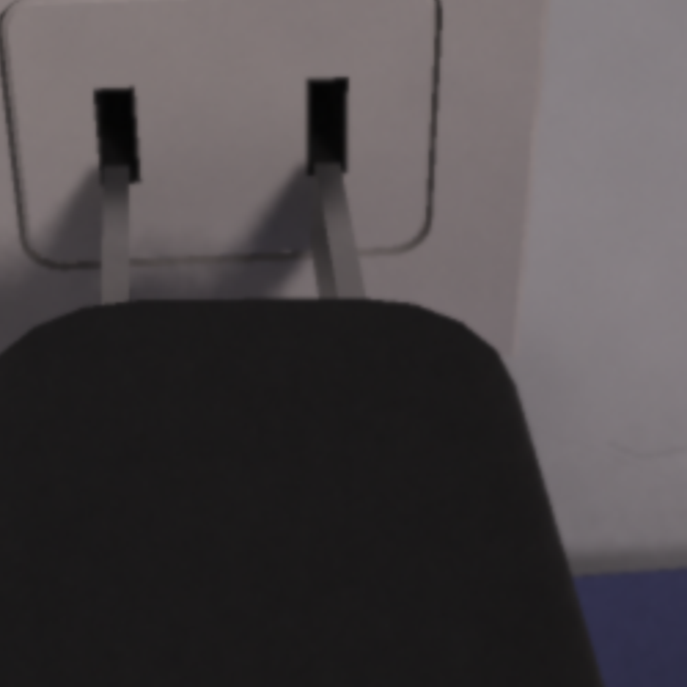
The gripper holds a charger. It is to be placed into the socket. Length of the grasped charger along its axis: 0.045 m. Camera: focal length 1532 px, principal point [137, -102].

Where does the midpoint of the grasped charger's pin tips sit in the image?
[220, 201]
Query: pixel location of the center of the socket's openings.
[222, 132]
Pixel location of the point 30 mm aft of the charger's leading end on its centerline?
[258, 648]
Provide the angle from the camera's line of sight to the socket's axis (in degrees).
38 degrees
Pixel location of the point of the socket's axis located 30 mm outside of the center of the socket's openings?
[259, 558]
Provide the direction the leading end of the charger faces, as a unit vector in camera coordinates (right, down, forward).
[-0.01, -0.48, 0.88]
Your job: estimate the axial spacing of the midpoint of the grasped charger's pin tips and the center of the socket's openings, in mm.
1 mm
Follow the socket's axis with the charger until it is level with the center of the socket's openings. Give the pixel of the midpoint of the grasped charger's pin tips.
[219, 188]
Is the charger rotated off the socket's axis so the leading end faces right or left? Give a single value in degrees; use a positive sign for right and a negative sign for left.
0
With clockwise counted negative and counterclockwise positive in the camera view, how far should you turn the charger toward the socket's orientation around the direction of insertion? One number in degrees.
+3°
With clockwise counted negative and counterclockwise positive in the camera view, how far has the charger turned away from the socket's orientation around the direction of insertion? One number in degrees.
-3°
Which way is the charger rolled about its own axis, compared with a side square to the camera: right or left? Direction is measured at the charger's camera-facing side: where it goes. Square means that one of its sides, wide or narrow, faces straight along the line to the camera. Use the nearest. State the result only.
Right
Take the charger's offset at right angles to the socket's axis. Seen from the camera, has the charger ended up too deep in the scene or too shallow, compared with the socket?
Too deep
